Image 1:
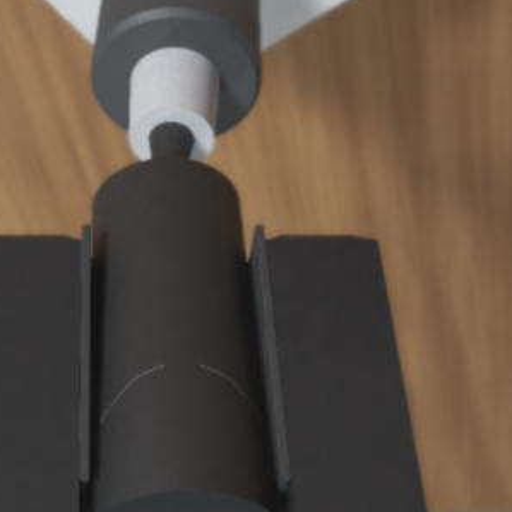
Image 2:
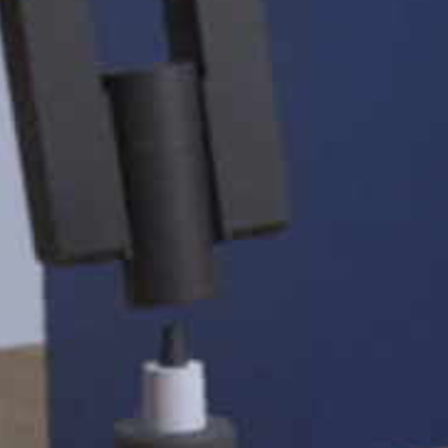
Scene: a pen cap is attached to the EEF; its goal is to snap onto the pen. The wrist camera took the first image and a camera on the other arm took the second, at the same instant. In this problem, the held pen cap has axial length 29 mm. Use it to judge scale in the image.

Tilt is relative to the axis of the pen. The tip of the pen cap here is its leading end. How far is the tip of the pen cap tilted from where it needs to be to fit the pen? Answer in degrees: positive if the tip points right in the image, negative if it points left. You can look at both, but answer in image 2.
+6°
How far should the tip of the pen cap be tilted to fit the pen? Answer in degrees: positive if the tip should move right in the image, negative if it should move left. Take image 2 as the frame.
-6°
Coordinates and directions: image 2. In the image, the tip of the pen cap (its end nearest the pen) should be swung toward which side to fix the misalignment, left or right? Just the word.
left
